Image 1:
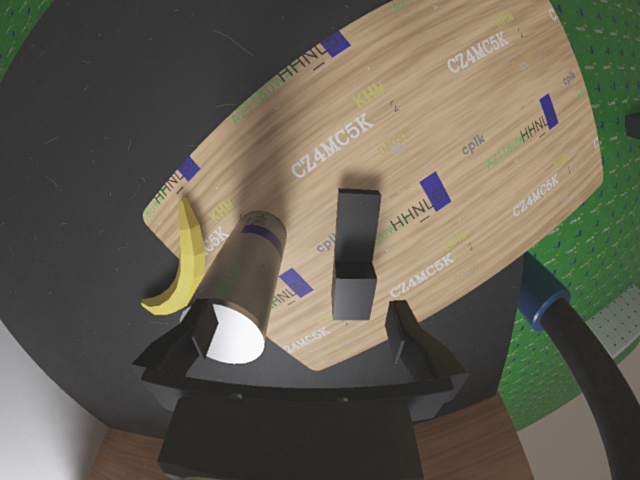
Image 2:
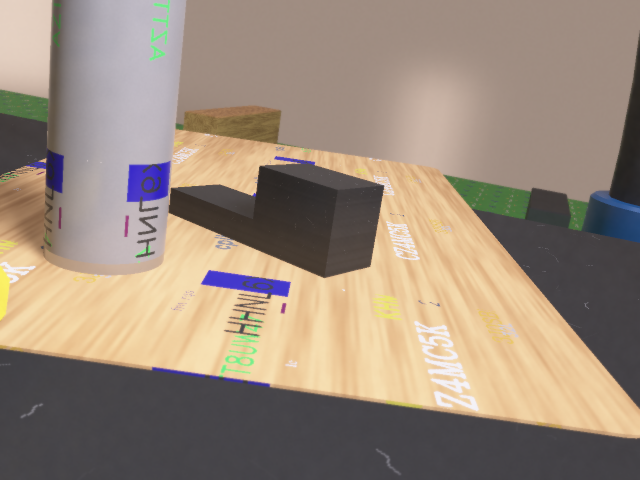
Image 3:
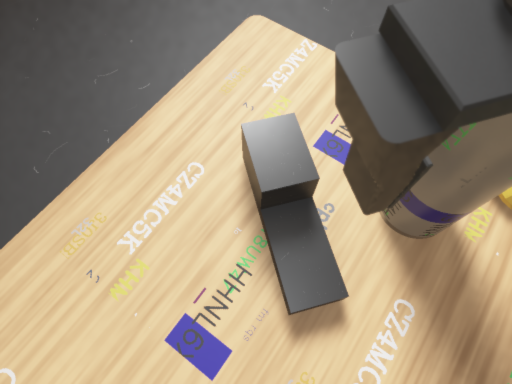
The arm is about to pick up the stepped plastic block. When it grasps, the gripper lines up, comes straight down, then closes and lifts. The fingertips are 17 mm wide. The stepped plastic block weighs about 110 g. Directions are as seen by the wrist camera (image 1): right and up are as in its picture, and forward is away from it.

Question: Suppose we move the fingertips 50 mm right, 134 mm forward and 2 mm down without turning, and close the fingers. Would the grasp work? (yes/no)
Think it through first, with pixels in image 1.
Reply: Open fingertips: [316, 278] and [401, 277]
Their height above the table: 23 mm
Way in: clear.
The fingers overlap it by 21 mm from their tips.
Width at the pads: 37 mm
Once gripped, the pads press on it head-on.
Weight: about 110 g
Center of mass: [353, 269], 8 mm horizontally from the middle of where it's gripped
The pads can hold that.
Answer: yes

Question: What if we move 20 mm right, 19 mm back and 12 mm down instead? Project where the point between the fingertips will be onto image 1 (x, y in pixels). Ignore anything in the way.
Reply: [342, 353]

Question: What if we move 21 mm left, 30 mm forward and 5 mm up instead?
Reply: [267, 291]

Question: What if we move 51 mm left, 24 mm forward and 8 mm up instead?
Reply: [217, 286]

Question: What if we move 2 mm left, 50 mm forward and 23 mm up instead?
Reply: [301, 259]

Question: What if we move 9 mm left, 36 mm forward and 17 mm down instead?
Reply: [289, 324]

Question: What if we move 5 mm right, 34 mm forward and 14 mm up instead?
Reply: [310, 277]

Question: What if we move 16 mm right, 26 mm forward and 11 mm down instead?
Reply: [329, 320]
